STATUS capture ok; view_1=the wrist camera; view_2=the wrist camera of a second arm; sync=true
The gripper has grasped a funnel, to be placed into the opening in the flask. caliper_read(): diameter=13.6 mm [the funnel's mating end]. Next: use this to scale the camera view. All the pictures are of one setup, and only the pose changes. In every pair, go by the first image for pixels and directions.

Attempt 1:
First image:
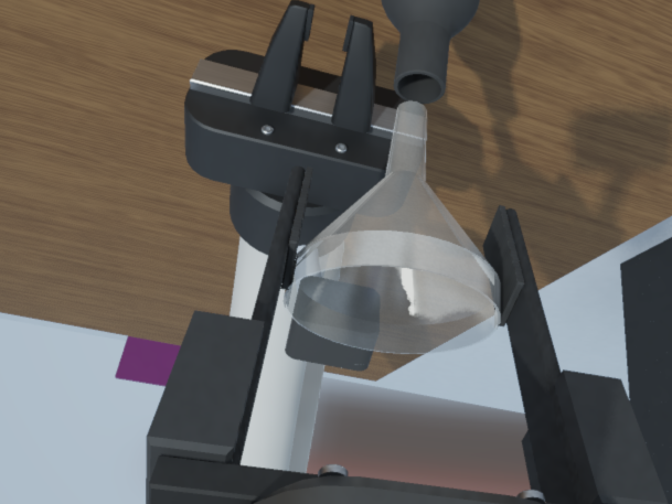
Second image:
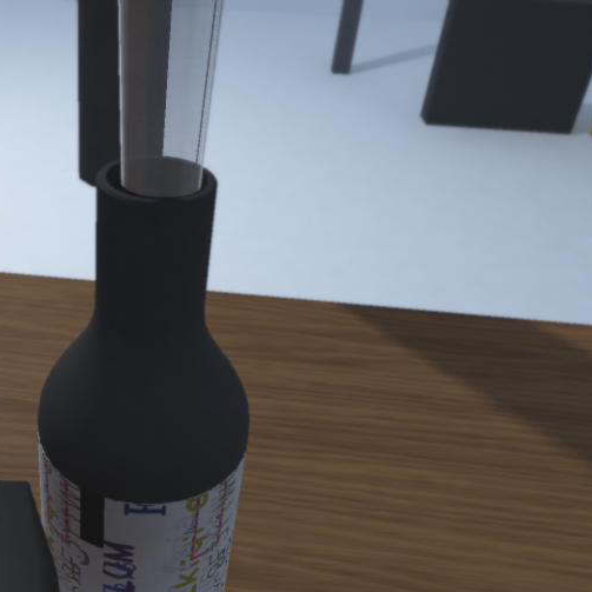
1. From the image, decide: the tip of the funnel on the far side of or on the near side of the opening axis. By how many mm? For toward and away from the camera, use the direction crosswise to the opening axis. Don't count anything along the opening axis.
Far side, 9.5 mm

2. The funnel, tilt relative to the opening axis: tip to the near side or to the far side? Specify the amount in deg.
Far side, 5 degrees

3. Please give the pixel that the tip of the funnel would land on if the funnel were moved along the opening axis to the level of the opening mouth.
(412, 104)

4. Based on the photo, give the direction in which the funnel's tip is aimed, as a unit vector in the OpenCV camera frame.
[0.08, -0.83, 0.54]

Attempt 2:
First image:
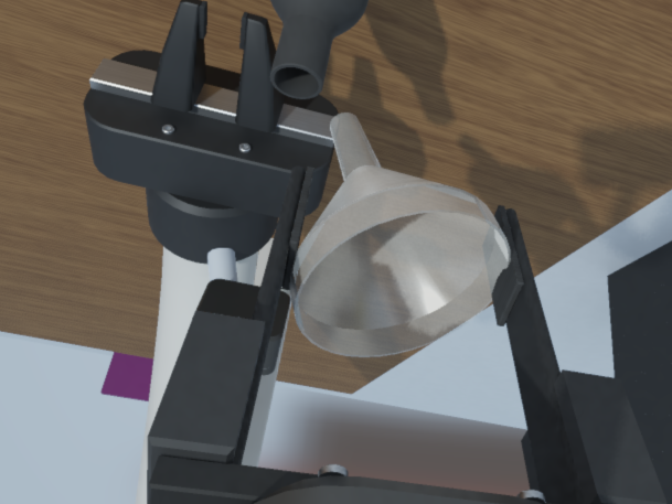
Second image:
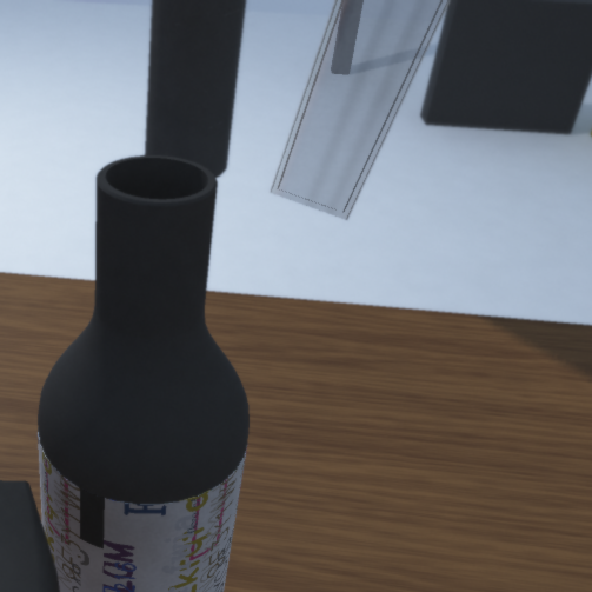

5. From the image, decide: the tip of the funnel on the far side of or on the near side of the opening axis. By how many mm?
Far side, 14.2 mm

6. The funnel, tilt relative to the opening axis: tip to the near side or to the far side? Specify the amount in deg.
Far side, 20 degrees

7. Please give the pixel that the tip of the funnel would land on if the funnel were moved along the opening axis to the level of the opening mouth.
(345, 119)

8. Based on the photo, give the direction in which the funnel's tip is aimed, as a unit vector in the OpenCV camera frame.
[-0.29, -0.68, 0.67]
